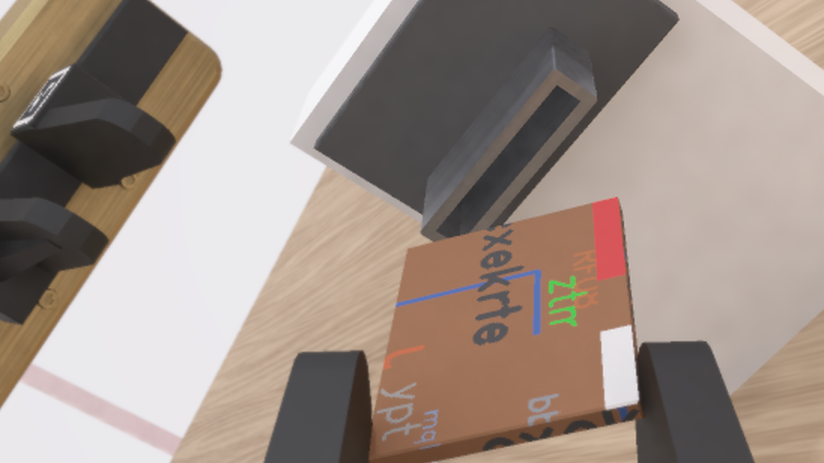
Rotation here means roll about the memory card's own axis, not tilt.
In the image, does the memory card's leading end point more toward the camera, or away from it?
away
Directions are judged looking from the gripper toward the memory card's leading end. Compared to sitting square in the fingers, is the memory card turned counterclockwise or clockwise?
counterclockwise
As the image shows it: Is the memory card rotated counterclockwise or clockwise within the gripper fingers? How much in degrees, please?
counterclockwise, 17°
